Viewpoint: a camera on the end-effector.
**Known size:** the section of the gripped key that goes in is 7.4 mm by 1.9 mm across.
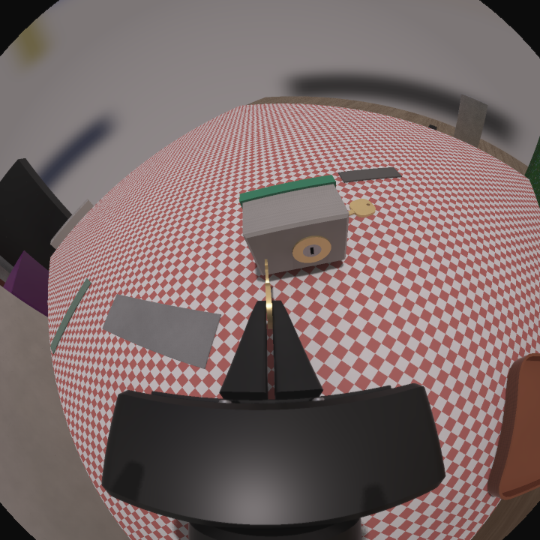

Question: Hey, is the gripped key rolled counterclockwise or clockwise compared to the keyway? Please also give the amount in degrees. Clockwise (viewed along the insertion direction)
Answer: Hard to tell from this view: probably between 32.0 degrees clockwise and 3.0 degrees counterclockwise. A closer look or another angle would help.
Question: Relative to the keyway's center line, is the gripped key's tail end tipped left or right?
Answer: left
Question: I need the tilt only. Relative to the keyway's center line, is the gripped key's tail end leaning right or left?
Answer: left
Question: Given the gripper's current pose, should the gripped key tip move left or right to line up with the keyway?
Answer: right
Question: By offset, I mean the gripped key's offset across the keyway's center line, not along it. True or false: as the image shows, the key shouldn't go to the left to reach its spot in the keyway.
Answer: True
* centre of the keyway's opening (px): x=312, y=250
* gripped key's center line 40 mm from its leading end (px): x=269, y=314
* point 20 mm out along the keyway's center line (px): x=318, y=274
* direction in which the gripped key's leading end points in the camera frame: [-0.06, -0.84, 0.54]
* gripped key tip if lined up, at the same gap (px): x=313, y=256
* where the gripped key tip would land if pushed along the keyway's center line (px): x=265, y=254
